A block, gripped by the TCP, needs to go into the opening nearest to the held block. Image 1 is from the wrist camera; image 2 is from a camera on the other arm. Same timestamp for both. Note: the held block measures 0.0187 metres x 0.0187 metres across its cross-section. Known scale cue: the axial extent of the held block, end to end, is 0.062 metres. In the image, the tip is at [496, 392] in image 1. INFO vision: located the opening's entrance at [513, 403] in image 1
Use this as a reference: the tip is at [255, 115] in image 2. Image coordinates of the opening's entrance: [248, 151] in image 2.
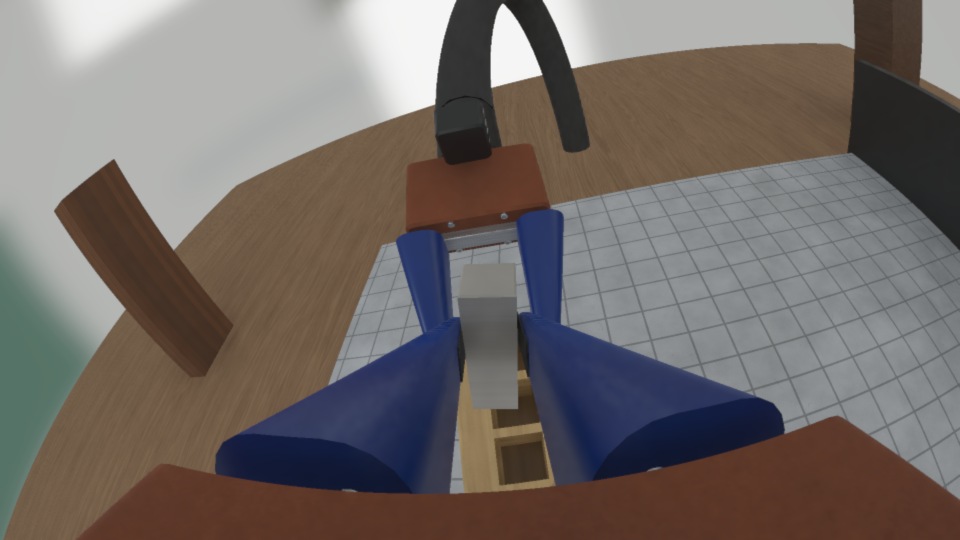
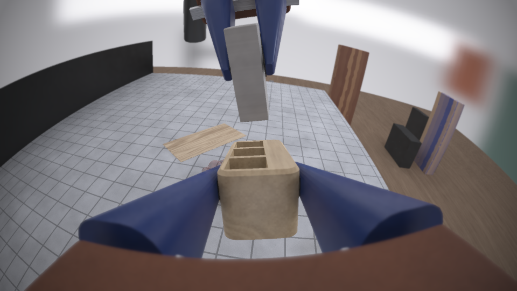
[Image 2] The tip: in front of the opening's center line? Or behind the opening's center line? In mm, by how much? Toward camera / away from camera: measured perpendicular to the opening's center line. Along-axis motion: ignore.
0.0 mm
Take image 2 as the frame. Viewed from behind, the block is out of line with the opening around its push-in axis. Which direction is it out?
Clockwise
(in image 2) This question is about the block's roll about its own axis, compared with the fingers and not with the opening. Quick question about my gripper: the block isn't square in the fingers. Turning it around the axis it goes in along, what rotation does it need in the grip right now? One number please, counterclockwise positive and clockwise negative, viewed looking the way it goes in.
4.6°
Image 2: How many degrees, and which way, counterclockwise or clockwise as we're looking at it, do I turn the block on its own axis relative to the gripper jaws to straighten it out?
4.6 degrees counterclockwise
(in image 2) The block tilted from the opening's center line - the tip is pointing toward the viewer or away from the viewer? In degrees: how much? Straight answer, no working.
Away, 22.5°
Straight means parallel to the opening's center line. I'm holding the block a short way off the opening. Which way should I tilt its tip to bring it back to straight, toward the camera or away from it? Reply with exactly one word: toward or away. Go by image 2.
toward
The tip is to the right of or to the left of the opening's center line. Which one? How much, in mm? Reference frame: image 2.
Right, 6.3 mm
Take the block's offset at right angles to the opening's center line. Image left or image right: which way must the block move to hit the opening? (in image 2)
Image left
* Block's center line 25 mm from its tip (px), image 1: [493, 353]
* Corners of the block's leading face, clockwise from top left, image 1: [477, 377], [515, 377], [516, 408], [474, 408]
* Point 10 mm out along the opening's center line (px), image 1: [512, 398]
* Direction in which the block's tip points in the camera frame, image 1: [0.07, 0.81, 0.58]
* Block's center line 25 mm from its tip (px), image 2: [250, 81]
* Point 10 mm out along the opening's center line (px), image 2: [247, 137]
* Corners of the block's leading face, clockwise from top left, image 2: [244, 111], [268, 109], [267, 120], [241, 122]
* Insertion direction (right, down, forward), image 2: [0.04, 0.98, 0.21]
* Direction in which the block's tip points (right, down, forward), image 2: [0.13, 0.81, 0.57]
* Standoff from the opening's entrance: 25.7 mm
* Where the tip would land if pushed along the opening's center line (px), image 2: [257, 151]
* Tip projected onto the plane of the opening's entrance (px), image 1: [501, 405]
